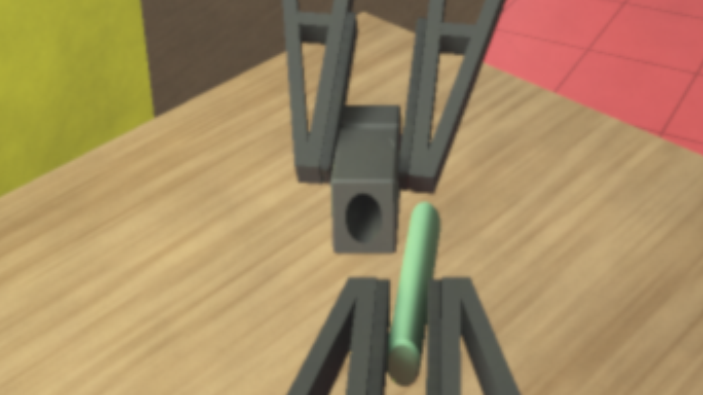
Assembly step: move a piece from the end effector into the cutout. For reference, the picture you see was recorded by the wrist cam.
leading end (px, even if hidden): [426, 221]
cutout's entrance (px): [363, 218]
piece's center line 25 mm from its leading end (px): [405, 347]
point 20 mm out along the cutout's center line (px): [353, 307]
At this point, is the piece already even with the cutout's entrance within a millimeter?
yes
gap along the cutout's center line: 0.6 mm
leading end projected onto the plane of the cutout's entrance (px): [426, 219]
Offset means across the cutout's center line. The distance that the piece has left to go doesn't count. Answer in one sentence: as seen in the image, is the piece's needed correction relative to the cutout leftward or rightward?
Its needed correction is leftward.
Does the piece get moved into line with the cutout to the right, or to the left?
left
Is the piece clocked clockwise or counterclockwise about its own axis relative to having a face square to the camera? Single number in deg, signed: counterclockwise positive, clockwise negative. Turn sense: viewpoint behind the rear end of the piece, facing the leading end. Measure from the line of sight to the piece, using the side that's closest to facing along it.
8.7
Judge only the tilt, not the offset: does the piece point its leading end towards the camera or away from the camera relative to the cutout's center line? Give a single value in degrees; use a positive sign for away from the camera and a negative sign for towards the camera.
-3.7
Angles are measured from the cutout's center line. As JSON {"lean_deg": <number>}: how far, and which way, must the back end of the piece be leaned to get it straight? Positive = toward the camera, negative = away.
{"lean_deg": 3.7}
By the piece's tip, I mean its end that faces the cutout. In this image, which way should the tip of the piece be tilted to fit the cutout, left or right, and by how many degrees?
Left, 4.8 degrees
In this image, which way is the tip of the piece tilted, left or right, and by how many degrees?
Right, 4.8 degrees
